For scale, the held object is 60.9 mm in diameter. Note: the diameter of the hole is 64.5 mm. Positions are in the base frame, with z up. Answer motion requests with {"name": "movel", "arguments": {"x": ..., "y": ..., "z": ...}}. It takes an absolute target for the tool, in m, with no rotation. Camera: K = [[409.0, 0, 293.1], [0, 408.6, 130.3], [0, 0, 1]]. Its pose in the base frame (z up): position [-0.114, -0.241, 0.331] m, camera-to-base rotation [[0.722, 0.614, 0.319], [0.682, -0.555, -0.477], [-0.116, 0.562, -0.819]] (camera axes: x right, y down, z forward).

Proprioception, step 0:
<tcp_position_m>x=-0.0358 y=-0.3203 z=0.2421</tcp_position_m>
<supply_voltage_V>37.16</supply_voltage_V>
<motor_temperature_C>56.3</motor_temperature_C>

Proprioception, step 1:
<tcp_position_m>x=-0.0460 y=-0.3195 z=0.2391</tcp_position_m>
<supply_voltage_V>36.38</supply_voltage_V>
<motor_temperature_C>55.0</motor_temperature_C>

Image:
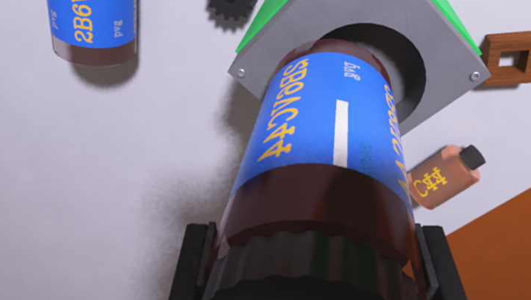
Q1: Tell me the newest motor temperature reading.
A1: 55.0 C
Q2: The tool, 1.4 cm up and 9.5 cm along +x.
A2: {"name": "movel", "arguments": {"x": 0.0490, "y": -0.3195, "z": 0.2531}}
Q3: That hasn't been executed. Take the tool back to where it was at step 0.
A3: {"name": "movel", "arguments": {"x": -0.0358, "y": -0.3203, "z": 0.2421}}
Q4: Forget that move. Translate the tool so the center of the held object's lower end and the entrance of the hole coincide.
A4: {"name": "movel", "arguments": {"x": -0.0368, "y": -0.3068, "z": 0.2314}}
